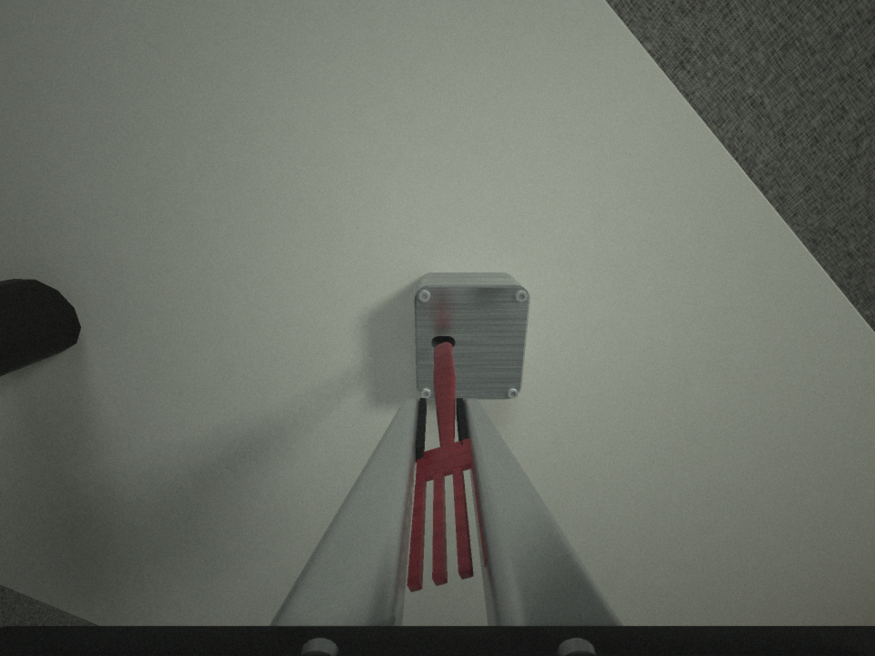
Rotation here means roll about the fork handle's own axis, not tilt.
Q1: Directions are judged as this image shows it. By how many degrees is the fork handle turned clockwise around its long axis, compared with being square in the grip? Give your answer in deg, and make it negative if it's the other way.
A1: -20

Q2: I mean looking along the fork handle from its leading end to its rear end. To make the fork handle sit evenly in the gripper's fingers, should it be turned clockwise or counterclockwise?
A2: counterclockwise

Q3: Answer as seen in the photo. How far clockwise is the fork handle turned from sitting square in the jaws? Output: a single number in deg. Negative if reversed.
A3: -20

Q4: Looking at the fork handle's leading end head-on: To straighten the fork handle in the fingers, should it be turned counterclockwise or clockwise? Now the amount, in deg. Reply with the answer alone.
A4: counterclockwise, 20°
